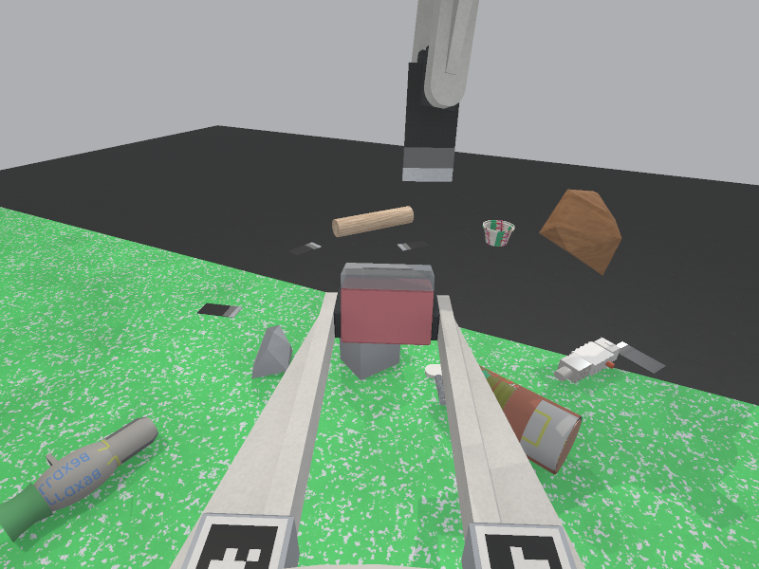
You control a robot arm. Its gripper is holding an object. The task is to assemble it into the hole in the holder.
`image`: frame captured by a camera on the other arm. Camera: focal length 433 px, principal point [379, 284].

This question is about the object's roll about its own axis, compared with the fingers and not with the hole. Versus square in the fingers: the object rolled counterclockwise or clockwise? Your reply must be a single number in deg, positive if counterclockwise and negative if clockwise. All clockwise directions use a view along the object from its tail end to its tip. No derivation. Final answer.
-9
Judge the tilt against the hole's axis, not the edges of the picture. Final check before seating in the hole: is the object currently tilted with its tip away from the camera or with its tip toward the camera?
It is tilted with its tip 7° away from the camera.
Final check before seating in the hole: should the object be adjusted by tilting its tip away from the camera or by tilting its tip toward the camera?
It should be adjusted by tilting its tip 7° toward the camera.
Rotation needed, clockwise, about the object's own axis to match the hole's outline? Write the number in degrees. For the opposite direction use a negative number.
+12
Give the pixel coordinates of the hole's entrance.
[387, 268]
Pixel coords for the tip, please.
[427, 181]
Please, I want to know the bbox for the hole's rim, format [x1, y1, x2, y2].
[362, 267, 413, 270]
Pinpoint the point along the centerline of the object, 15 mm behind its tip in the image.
[431, 129]
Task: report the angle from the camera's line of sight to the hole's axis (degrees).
76
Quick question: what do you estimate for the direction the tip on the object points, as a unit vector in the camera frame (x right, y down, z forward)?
[-0.03, 0.92, 0.40]
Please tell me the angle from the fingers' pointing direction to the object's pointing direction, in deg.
12
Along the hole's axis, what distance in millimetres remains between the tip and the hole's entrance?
28.3 mm
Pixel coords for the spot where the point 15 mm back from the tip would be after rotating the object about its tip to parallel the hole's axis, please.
[429, 129]
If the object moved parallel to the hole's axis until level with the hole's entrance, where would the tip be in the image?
[422, 269]
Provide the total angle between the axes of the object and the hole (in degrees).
7
